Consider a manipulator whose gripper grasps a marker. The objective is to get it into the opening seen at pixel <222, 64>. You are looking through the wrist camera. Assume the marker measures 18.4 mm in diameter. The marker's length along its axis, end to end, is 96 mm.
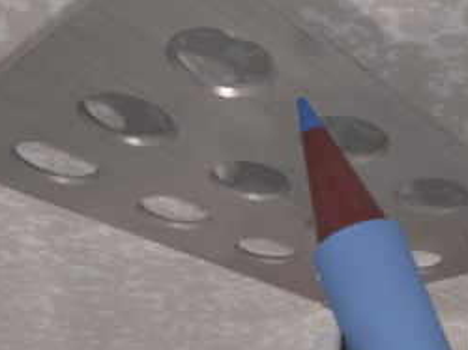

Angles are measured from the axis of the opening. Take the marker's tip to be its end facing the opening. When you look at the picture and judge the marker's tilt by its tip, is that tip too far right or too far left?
The tip is too far left.
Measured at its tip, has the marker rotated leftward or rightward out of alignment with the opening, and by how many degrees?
Leftward, 22°
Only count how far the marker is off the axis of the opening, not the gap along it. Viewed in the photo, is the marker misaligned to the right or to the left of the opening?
Right
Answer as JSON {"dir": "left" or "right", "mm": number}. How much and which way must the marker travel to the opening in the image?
{"dir": "left", "mm": 16}
